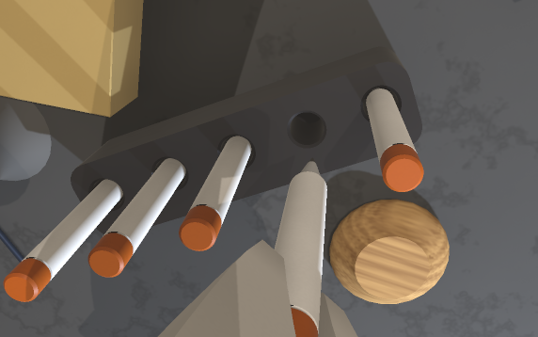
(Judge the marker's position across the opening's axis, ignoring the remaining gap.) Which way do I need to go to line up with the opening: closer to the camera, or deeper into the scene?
Deeper into the scene.
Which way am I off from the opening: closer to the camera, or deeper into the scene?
Closer to the camera.
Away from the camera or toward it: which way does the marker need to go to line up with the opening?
away
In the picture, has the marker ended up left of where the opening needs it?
No
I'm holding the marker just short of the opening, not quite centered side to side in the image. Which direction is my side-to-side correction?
Leftward.
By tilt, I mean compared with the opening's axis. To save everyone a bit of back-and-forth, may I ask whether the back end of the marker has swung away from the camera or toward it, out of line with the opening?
Toward
